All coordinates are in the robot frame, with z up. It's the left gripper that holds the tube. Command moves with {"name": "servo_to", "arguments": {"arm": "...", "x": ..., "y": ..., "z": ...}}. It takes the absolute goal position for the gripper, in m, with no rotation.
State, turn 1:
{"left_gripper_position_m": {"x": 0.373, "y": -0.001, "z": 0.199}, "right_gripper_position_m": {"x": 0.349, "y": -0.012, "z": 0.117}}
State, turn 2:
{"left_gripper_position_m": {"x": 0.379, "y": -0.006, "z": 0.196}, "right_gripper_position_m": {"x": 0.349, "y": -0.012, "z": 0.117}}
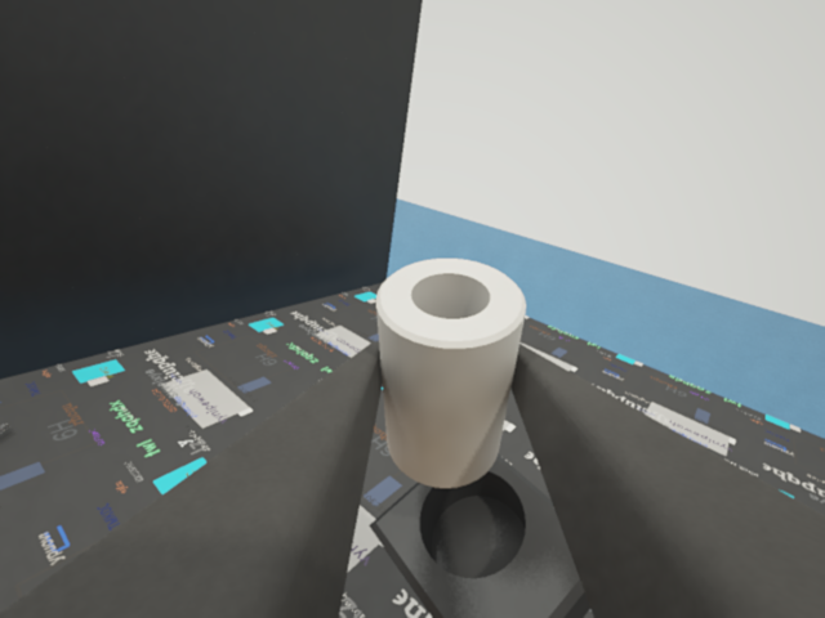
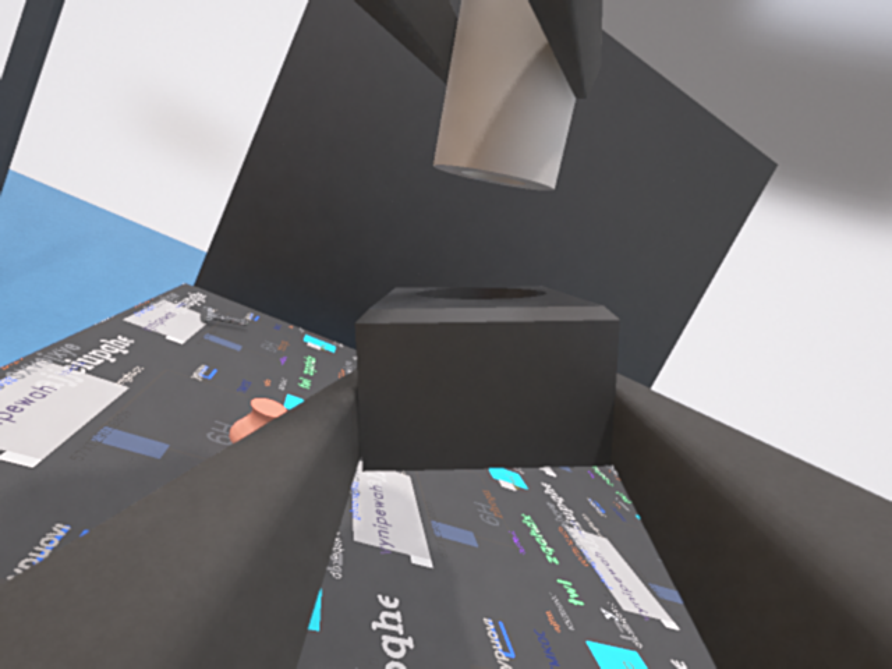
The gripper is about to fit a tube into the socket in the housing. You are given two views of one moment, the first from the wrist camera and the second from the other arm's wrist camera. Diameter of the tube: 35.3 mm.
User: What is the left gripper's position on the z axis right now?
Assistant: 0.196
